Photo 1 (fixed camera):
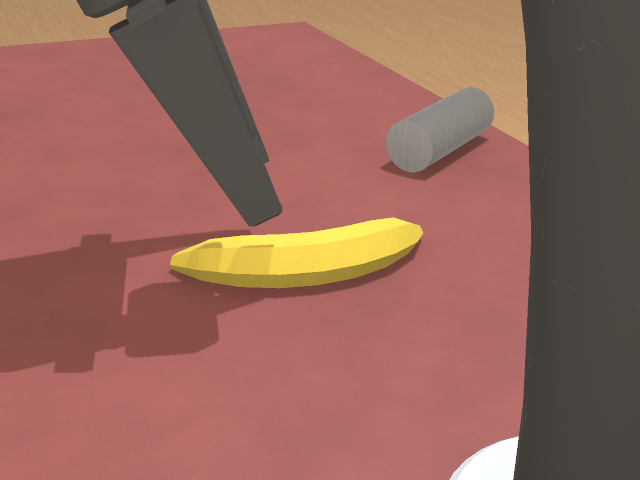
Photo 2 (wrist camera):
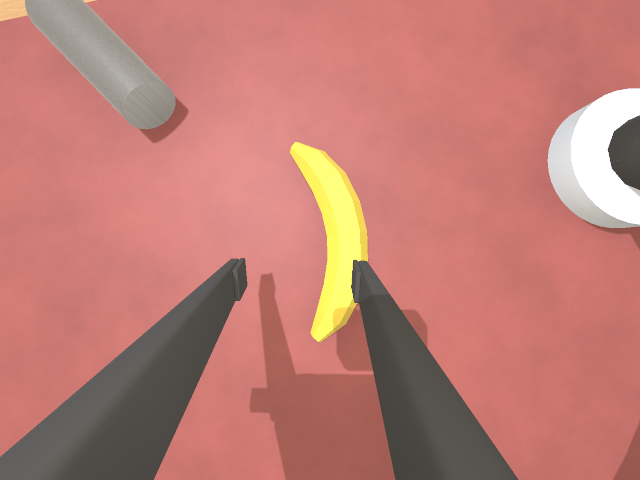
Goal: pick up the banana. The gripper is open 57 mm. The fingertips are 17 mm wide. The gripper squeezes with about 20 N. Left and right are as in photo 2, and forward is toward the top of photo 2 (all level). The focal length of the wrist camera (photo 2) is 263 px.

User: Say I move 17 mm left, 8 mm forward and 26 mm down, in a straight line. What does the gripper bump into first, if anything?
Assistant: The banana
